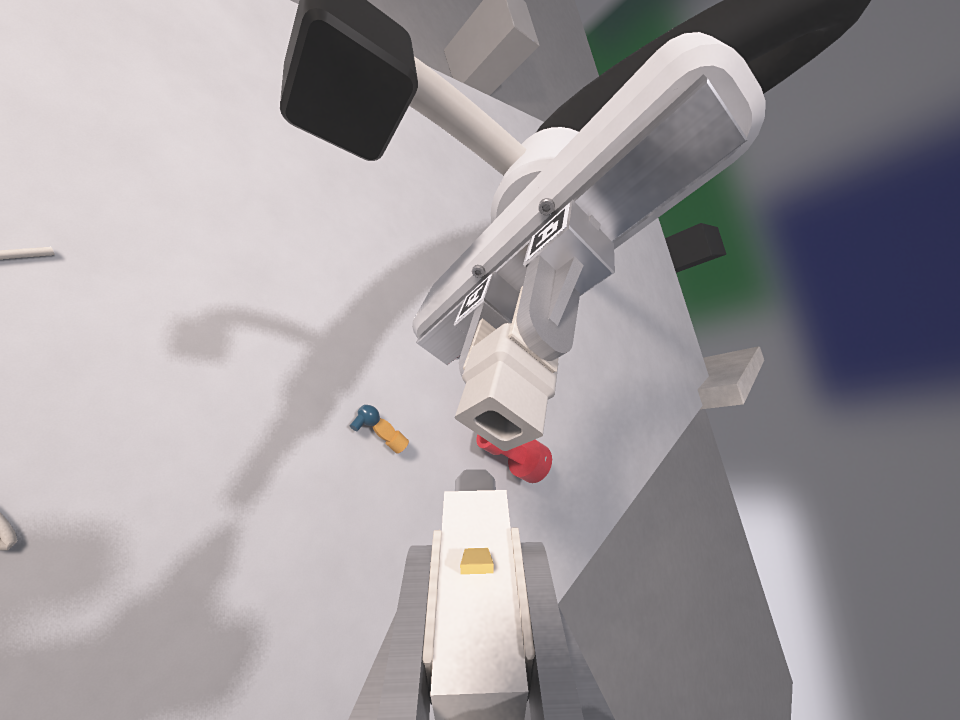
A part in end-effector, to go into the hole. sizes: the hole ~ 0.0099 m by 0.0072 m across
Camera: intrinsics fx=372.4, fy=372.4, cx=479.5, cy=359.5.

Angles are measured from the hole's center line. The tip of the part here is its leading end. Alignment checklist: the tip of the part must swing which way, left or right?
right
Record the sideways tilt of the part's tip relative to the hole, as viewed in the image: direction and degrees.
Left, 12°
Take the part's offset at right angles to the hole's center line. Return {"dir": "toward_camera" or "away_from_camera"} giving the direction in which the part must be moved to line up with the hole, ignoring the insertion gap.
{"dir": "toward_camera"}
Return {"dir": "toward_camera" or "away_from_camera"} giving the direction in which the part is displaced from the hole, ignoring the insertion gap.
{"dir": "away_from_camera"}
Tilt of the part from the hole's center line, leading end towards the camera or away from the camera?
away
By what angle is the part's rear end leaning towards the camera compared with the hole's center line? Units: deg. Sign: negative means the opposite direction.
18
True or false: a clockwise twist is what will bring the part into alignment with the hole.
True
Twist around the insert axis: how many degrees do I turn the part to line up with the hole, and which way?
42°, clockwise
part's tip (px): (475, 475)
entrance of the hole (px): (498, 426)
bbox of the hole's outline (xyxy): [471, 409, 524, 441]
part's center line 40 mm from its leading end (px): (479, 681)
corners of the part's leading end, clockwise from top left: (462, 469), (487, 469), (487, 481), (462, 482)
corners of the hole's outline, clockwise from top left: (471, 420), (491, 409), (524, 432), (503, 441)
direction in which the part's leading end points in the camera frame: [-0.03, -0.50, 0.86]
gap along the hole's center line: 6.2 mm
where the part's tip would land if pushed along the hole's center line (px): (480, 453)
